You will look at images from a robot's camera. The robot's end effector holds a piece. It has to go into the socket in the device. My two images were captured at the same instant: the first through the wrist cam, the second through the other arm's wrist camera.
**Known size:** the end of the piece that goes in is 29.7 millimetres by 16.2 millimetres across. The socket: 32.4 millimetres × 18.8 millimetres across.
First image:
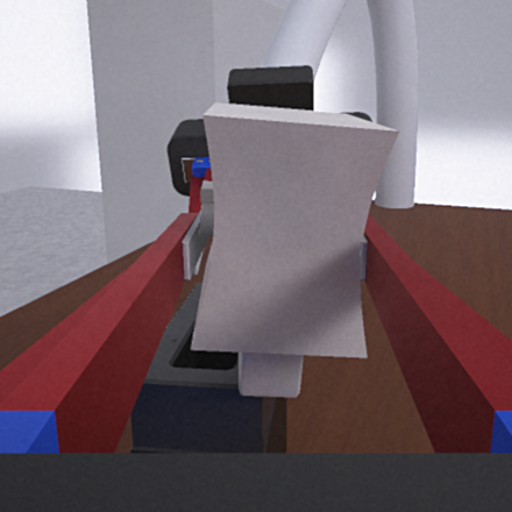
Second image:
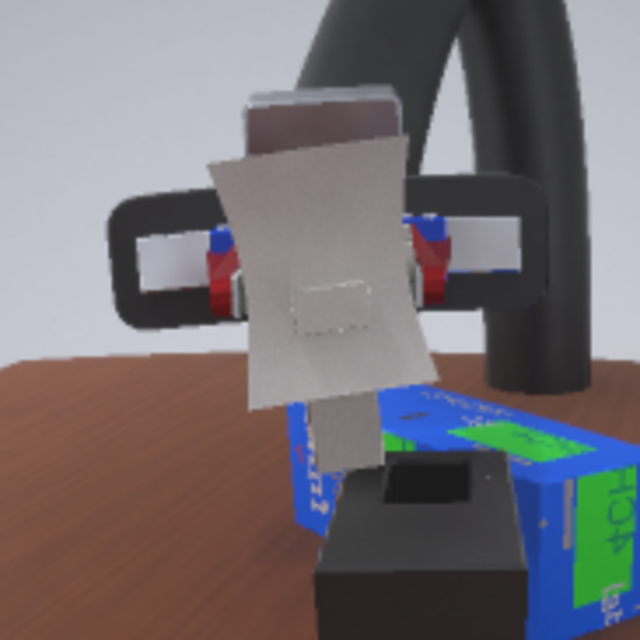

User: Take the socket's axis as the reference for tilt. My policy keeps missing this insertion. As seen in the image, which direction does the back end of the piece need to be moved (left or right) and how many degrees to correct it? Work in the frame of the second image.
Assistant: Right, 5 degrees

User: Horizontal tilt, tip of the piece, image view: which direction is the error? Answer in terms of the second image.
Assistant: Right

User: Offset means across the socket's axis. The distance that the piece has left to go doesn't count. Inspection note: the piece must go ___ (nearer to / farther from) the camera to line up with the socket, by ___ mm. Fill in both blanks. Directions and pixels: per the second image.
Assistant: Nearer to, 18.6 mm

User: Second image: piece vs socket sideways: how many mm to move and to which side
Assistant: 18.6 mm, right
